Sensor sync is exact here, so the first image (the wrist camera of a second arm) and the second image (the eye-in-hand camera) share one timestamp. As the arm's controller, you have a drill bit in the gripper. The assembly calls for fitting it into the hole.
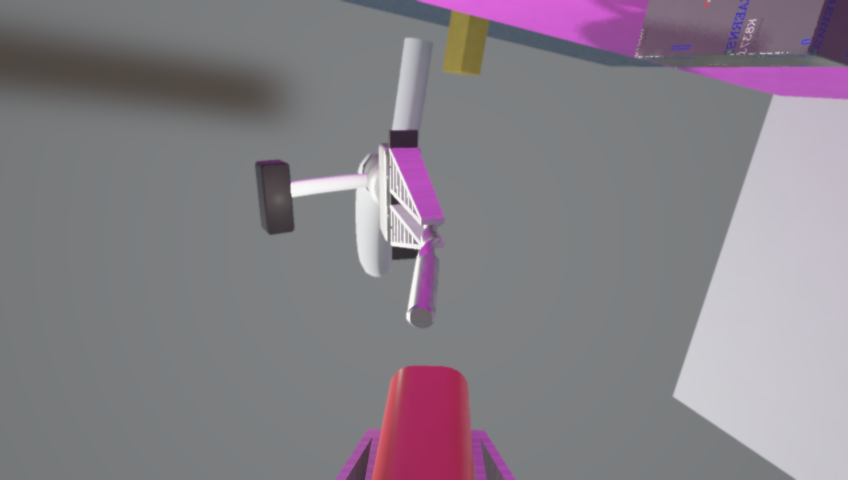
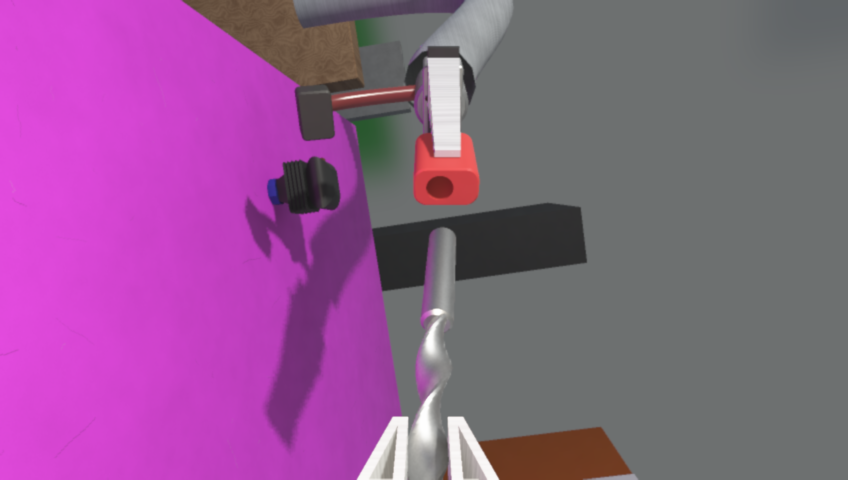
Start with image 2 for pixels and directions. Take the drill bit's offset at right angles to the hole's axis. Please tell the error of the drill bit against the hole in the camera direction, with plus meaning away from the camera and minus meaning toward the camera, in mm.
-6.3 mm

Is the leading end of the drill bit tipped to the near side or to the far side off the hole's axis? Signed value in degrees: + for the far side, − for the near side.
0
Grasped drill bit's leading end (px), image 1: (420,317)
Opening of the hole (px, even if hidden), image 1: (429,406)
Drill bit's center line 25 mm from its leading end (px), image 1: (424,291)
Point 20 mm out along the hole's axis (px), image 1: (431,371)
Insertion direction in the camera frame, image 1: [-0.05, 0.30, -0.95]
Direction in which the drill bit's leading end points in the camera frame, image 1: [-0.06, 0.36, -0.93]
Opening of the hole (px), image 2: (439,188)
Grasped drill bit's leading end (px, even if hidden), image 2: (442,237)
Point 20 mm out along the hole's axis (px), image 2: (440,205)
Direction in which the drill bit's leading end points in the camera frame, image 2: [0.07, -0.57, 0.82]
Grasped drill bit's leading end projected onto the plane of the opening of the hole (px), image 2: (439,178)
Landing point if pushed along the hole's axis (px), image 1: (410,405)
